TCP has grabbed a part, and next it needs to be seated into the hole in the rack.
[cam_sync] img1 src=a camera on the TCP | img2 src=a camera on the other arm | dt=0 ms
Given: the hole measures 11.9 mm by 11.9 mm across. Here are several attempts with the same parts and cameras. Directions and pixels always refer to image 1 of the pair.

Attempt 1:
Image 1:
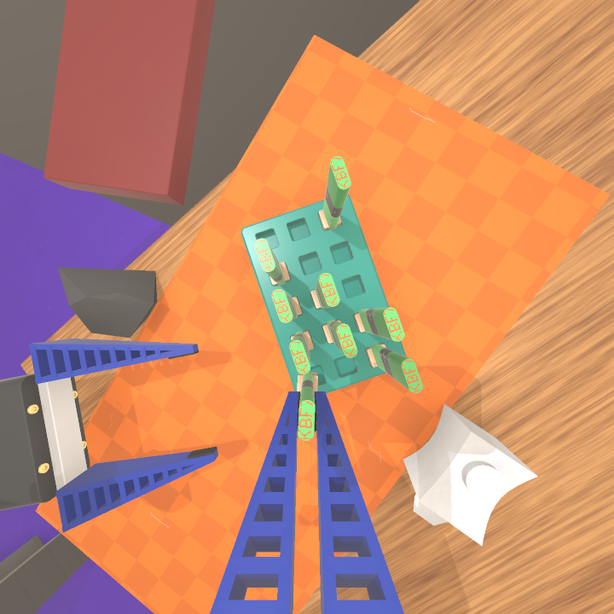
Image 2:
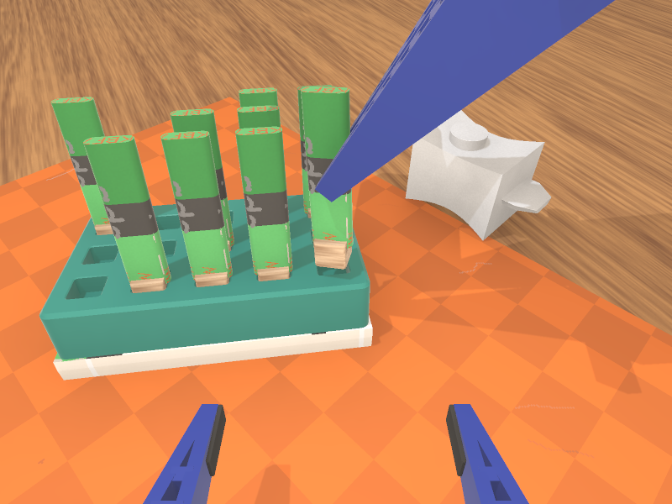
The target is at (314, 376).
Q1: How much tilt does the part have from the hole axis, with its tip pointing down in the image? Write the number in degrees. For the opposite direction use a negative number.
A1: 1.8
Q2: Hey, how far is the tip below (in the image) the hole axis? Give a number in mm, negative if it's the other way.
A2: 1.5
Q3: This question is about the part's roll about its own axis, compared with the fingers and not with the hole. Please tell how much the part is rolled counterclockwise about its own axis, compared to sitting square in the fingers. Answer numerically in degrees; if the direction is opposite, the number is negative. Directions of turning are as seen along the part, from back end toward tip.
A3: -2.7

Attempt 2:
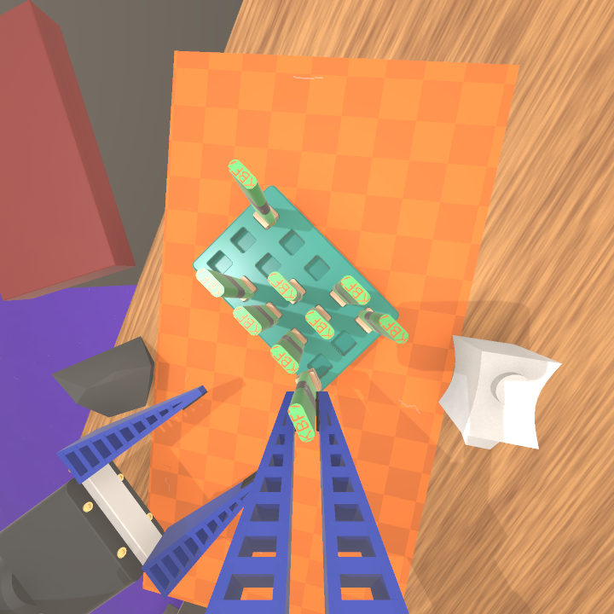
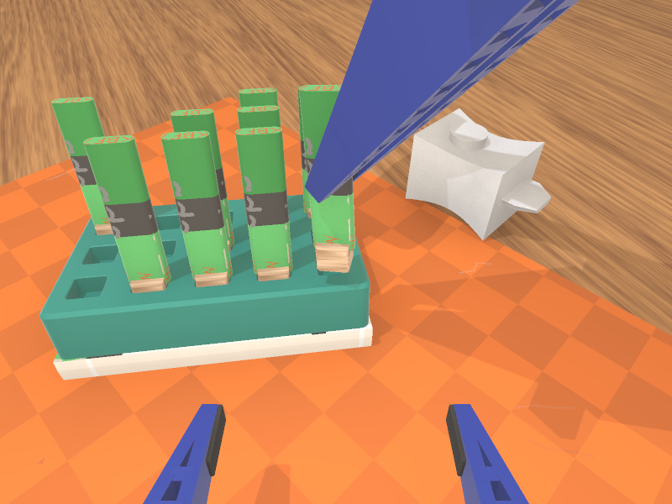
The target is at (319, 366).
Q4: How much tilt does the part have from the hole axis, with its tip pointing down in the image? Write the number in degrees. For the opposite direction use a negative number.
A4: 2.3
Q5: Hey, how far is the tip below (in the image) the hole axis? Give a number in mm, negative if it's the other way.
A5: 6.5
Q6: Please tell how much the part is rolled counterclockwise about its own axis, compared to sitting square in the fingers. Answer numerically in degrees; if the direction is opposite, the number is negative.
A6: 25.6

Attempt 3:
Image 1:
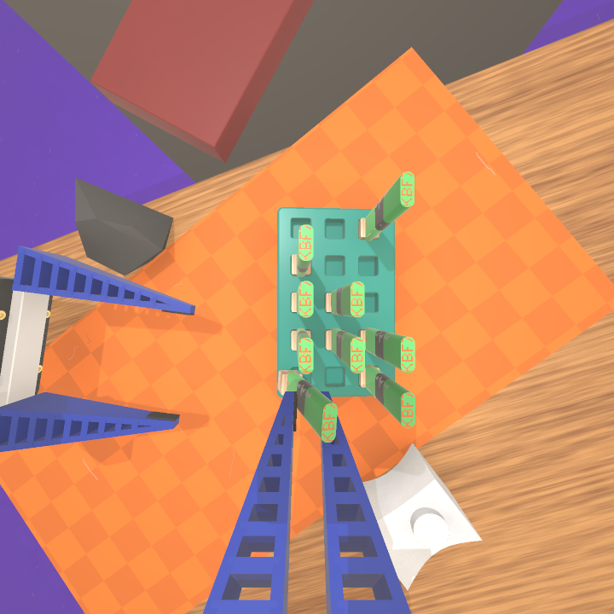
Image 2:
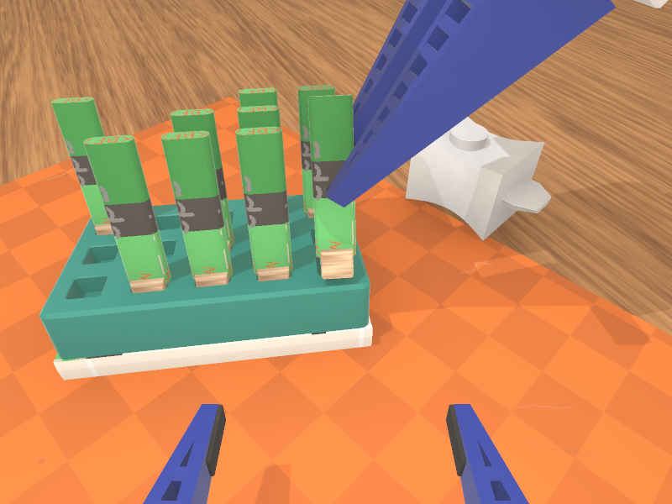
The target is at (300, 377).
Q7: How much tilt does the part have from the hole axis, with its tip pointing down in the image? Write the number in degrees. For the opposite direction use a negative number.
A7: -0.5
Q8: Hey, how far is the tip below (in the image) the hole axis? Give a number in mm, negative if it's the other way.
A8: 0.6
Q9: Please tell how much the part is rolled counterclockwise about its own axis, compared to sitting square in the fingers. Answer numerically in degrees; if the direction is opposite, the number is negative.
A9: -4.3

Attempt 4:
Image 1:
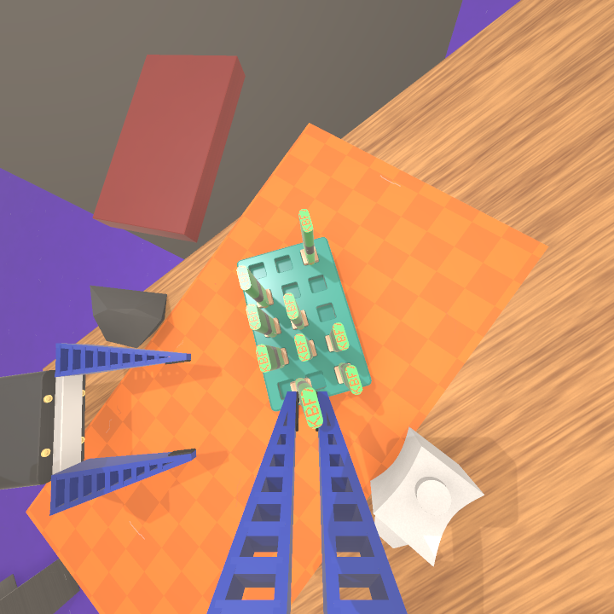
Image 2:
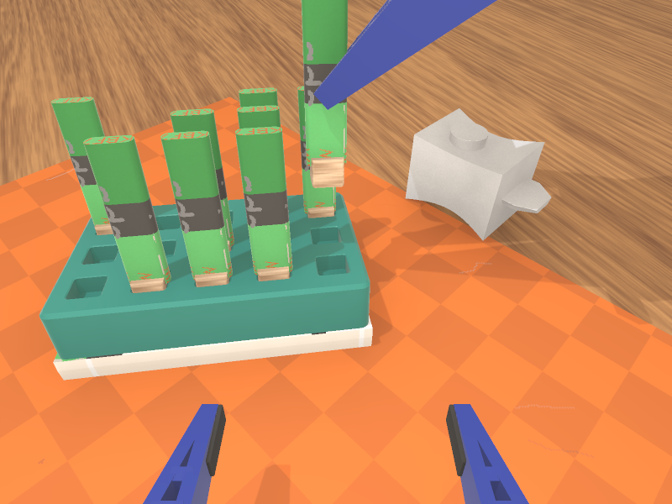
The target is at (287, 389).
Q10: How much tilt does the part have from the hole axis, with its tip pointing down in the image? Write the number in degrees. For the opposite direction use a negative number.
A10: 0.6
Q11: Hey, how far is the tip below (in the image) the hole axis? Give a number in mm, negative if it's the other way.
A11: -3.4
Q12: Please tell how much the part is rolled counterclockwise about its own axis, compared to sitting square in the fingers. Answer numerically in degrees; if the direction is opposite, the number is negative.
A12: 15.0

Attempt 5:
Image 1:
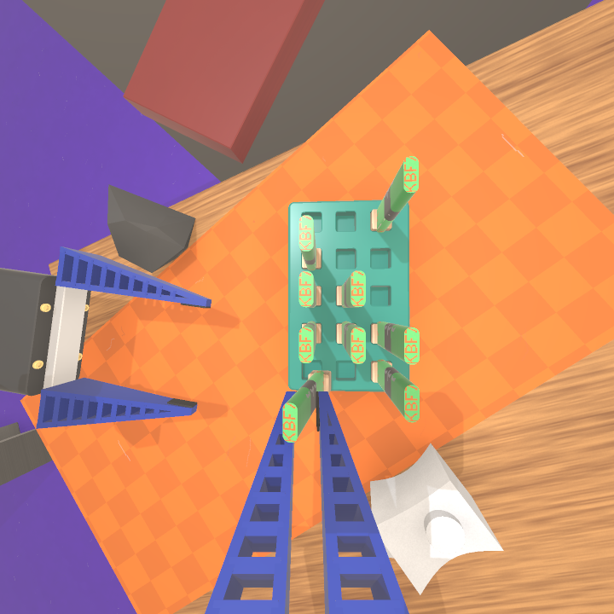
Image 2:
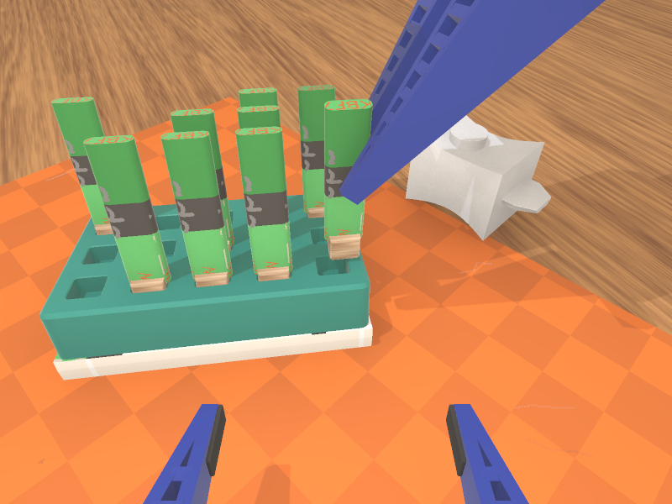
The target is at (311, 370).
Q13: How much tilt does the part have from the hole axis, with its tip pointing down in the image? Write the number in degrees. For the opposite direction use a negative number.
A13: 0.0
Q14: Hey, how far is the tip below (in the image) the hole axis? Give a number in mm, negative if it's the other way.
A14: 4.9
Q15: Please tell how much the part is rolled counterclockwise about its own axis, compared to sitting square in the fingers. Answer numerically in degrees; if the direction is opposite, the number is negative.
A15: 0.0
